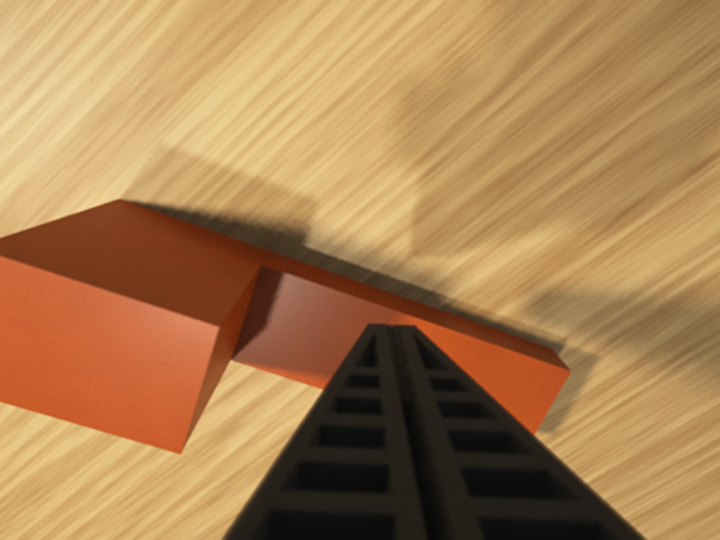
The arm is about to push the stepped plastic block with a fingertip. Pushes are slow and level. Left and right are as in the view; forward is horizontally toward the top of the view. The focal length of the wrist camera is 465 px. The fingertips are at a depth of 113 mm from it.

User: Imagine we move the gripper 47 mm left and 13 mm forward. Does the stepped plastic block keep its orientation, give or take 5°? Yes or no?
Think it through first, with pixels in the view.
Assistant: The push goes from (390, 348) to (192, 299).
In the view, it goes mostly left.
The center of mass is at (246, 325). Projected to the push's height, it's at (219, 374).
The push's line passes above the center of mass.
Pushing left, above the center of mass, turns it counterclockwise.
Answer: No
